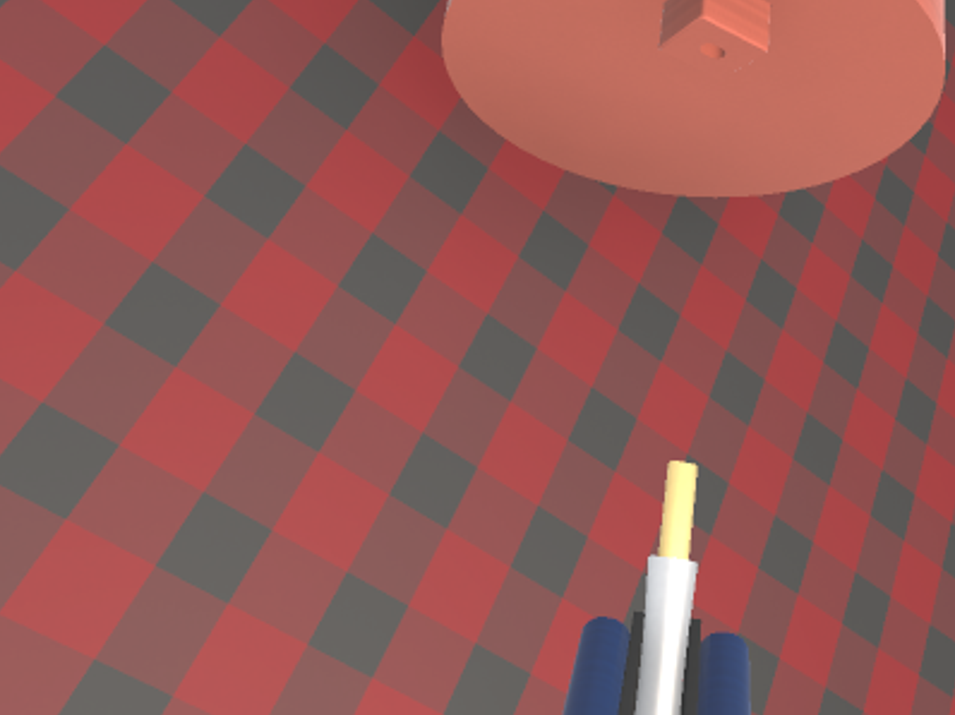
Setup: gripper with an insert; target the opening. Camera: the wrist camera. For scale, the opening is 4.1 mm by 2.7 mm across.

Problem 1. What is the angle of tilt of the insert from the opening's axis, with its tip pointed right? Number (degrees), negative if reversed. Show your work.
Tip at x=683, y=464
20 mm back along its center line: x=664, y=641
If it were straight, that would be at x=668, y=642
The difference has a component of 3.8 px left
At about 8.96 px/mm, that's 3.8 / 8.96 = 0.4 mm
Its rear end leans asin(0.4 / 20) = 1° that way, so its tip points right
So: 1
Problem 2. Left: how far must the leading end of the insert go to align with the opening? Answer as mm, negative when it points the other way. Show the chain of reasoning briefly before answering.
Tip at x=683, y=464, opening at x=712, y=51
Gap along the axis ≈ 59.7 mm
Pushed straight in, it lands at x=716, y=45
Its miss has a component of 3.3 px right
Scale that way ≈ 7.02 px/mm
Offset = 3.3 / 7.02 = 0.5 mm
So: 0.5
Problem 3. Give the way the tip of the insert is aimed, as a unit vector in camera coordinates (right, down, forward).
[0.12, -0.91, 0.39]
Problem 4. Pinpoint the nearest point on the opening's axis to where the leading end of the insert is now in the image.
x=678, y=465
